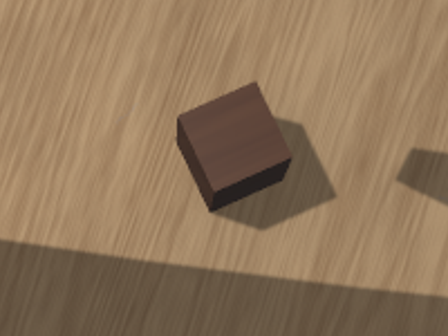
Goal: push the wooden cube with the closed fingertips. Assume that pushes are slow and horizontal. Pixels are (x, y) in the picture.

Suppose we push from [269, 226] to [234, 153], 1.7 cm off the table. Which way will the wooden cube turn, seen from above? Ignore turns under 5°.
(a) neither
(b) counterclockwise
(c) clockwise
a
